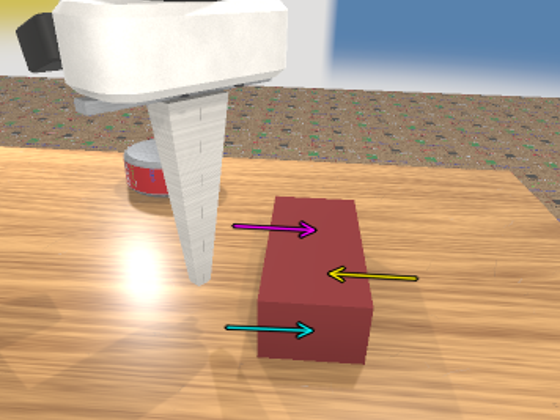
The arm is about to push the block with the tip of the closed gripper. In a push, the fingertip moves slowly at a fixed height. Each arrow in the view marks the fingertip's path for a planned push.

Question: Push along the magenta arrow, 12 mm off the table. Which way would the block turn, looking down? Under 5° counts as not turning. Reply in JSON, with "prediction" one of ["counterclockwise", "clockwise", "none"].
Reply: {"prediction": "clockwise"}
